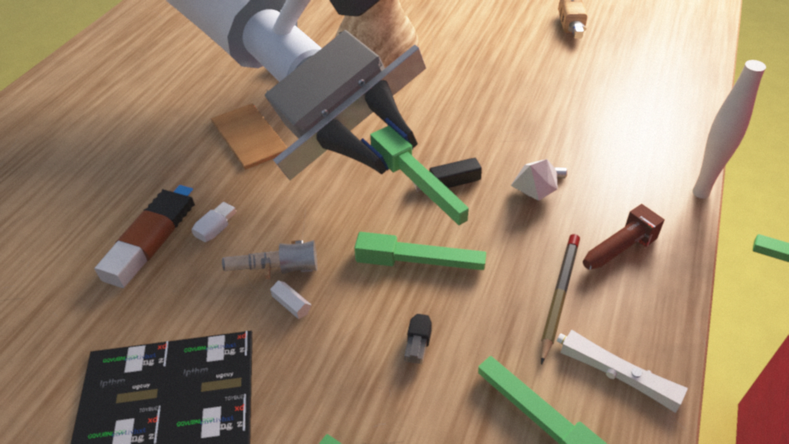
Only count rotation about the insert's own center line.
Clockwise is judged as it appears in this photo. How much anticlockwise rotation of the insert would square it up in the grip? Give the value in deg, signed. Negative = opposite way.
20
